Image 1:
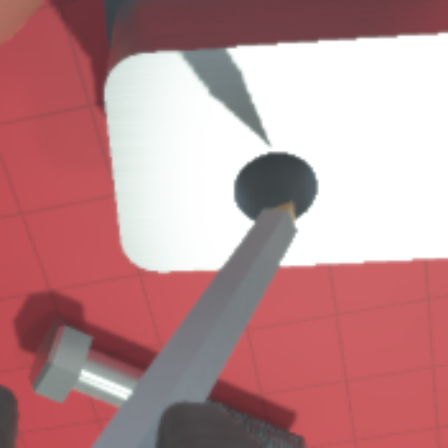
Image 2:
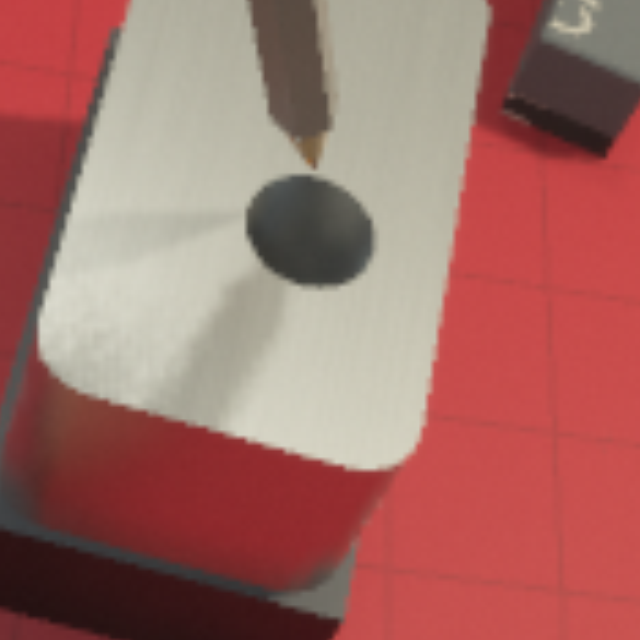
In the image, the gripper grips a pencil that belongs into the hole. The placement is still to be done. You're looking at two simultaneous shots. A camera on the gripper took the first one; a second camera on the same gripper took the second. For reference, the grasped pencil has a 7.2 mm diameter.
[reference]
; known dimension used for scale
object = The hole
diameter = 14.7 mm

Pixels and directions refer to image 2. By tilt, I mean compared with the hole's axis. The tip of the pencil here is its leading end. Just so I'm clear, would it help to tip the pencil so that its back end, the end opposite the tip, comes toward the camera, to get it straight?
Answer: No
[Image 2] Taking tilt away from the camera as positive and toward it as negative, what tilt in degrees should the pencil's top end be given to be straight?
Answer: +18°
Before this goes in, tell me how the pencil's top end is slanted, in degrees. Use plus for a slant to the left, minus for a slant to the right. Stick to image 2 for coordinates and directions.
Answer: +12°
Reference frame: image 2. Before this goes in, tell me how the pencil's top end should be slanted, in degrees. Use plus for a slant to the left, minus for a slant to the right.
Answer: -12°
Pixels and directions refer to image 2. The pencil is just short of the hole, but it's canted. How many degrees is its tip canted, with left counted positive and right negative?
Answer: -12°
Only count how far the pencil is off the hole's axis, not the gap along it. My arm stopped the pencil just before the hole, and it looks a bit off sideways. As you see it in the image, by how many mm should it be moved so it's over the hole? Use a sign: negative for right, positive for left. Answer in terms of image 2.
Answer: -2.6 mm
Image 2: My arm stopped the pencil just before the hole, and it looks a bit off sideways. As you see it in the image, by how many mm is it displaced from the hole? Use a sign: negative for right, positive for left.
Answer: +2.6 mm
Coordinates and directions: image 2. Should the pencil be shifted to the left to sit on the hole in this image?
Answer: No
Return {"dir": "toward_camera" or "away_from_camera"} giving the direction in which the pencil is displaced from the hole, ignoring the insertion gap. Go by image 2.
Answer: {"dir": "away_from_camera"}
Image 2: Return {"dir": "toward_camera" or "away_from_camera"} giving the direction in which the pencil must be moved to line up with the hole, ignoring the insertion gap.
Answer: {"dir": "toward_camera"}
